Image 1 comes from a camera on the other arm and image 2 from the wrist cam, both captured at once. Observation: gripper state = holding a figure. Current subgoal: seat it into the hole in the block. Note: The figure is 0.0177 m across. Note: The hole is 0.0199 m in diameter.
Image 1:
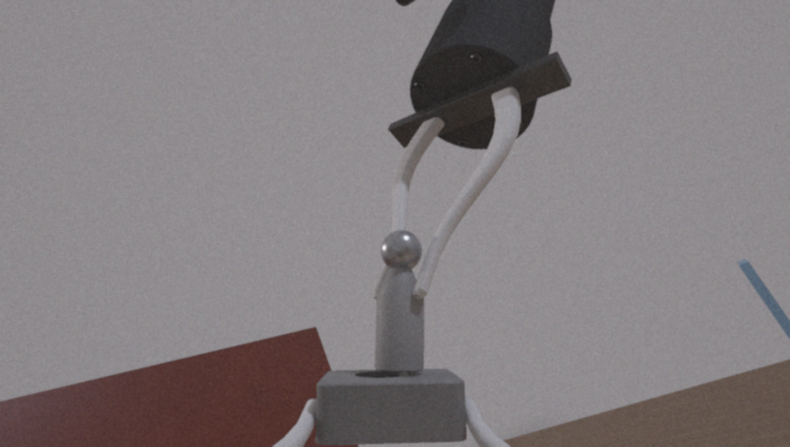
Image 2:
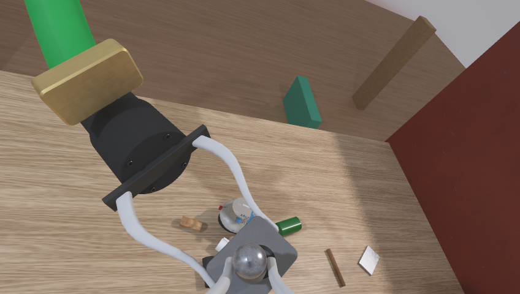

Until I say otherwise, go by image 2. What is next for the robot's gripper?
Shift the figure 4.9 mm to the right and 3.8 mm toward the top of the picture. Then guide it straight in.
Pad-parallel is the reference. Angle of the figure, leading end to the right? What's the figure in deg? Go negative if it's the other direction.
1
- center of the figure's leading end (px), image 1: [399, 369]
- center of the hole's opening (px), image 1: [382, 374]
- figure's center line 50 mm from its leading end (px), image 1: [401, 232]
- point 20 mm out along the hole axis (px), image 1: [381, 317]
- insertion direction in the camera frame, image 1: [0.01, 0.98, -0.21]
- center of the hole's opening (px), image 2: [259, 261]
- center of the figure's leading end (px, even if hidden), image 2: [251, 268]
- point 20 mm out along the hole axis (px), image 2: [260, 257]
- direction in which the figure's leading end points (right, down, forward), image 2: [-0.01, 0.45, 0.89]
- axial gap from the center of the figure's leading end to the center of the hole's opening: 1.7 mm
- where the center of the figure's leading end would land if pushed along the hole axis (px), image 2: [251, 268]
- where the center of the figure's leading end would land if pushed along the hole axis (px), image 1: [399, 374]
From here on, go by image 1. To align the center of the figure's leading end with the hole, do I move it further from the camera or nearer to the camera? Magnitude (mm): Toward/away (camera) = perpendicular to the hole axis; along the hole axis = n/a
further, 0.7 mm
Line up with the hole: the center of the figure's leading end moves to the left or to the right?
left
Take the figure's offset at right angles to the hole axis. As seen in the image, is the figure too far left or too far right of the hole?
Too far right
